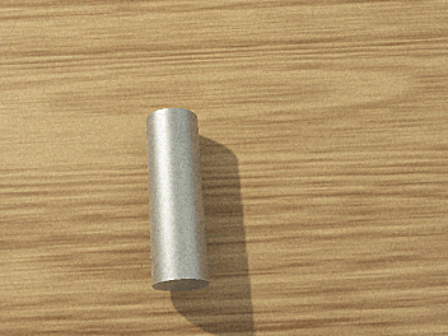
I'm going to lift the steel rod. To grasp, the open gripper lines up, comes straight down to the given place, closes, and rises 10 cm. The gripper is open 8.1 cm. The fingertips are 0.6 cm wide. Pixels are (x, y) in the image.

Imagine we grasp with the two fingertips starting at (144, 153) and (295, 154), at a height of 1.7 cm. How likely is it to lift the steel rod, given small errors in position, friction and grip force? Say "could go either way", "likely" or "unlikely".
could go either way
